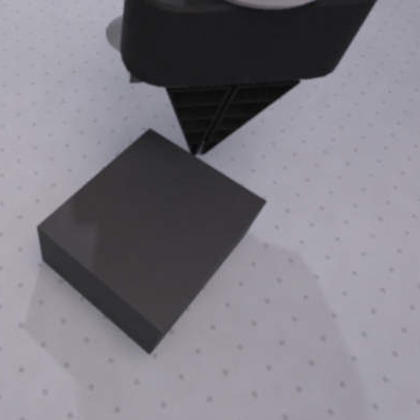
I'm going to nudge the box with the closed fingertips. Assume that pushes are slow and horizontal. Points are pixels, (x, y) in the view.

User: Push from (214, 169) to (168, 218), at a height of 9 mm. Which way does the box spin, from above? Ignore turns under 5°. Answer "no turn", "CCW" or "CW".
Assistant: no turn
